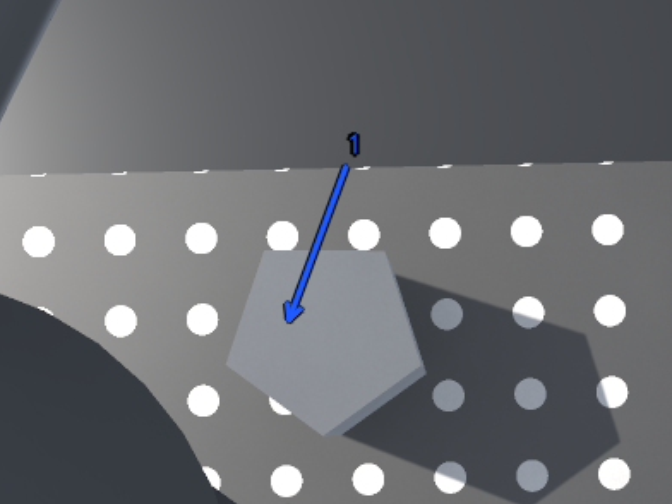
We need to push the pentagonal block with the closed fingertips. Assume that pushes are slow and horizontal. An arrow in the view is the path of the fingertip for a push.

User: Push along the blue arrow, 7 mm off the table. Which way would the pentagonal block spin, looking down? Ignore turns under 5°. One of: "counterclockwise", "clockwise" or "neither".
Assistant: counterclockwise

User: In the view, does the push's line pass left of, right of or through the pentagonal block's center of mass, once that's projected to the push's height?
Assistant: Left of it

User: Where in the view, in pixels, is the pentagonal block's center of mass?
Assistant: (333, 340)

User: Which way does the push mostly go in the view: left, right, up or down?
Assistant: down

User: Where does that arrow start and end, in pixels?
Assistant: From (345, 167) to (289, 319)
